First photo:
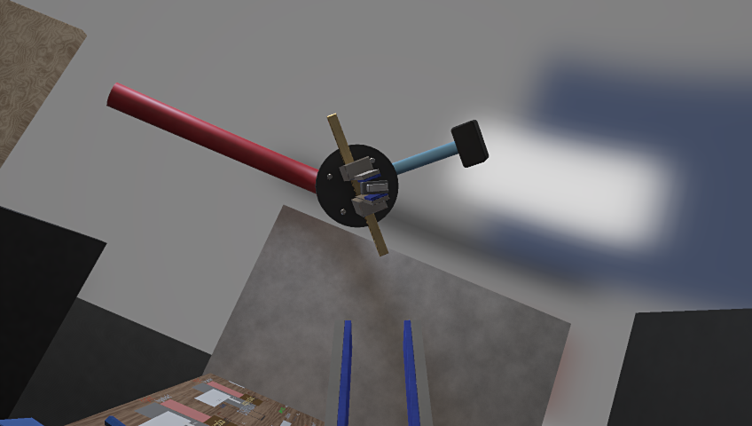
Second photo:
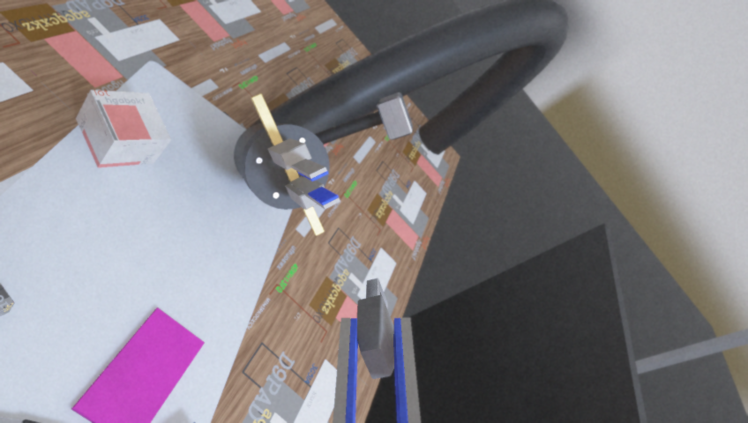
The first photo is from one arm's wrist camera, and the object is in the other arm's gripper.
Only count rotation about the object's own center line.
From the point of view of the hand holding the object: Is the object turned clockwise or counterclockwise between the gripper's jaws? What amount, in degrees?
16.7° counterclockwise
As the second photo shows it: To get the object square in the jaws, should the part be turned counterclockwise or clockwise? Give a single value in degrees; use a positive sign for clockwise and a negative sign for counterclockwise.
16.7
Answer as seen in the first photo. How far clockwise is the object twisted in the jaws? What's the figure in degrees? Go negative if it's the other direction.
16.7
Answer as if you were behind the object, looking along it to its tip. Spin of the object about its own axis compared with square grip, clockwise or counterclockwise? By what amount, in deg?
16.7° counterclockwise
